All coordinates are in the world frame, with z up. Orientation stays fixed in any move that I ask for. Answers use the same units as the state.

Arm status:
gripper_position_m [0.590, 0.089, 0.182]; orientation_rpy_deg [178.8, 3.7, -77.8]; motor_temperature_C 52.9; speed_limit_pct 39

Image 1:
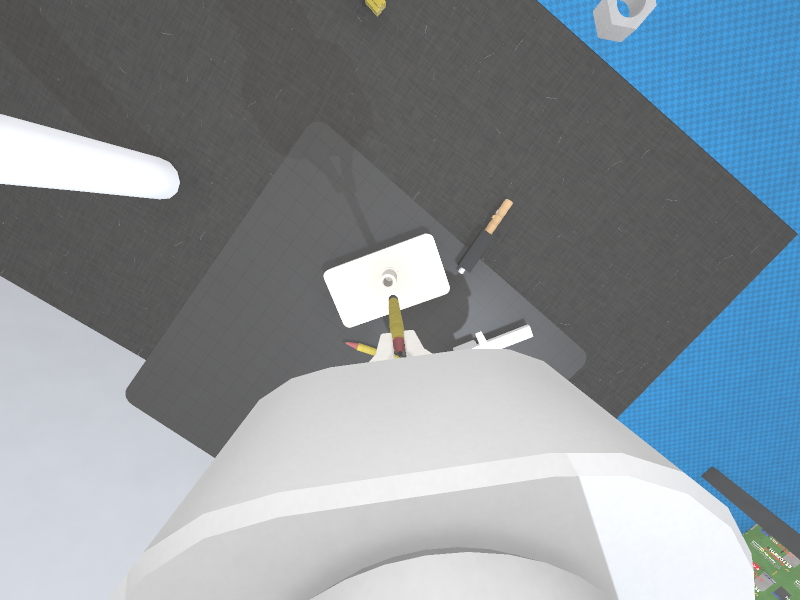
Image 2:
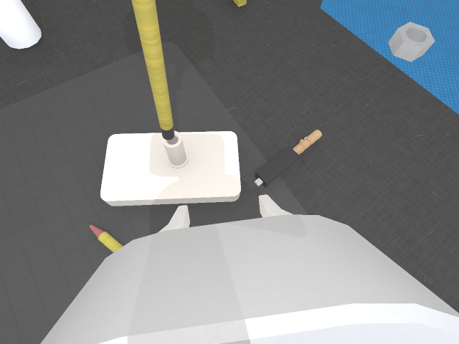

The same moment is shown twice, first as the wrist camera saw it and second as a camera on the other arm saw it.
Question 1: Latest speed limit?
39%
